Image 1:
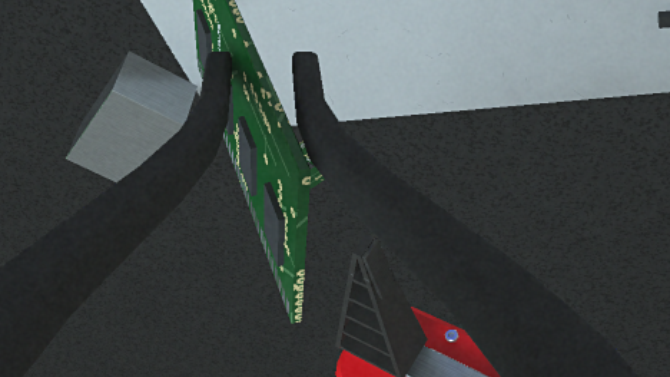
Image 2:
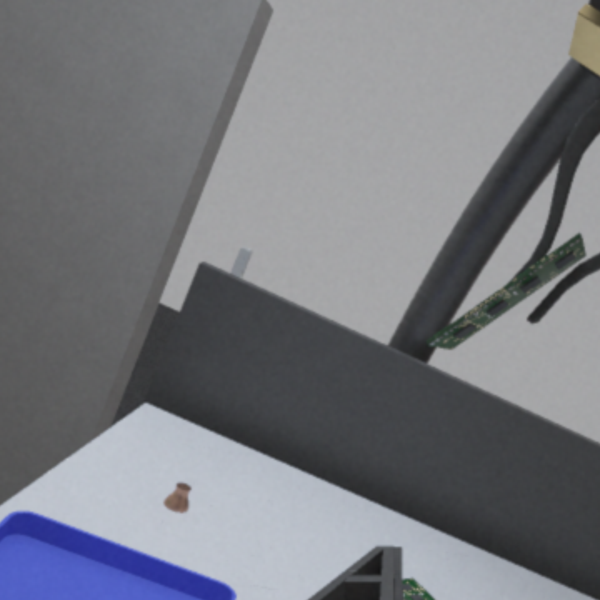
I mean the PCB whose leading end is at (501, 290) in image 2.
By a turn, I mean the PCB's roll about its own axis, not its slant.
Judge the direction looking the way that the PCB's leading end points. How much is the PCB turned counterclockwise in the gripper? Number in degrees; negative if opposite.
17
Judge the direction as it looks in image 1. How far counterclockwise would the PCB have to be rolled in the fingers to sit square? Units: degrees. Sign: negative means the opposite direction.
-17
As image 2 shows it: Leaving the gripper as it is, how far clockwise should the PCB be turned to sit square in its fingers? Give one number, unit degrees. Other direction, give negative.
-17
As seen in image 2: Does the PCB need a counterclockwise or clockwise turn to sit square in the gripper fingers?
Counterclockwise
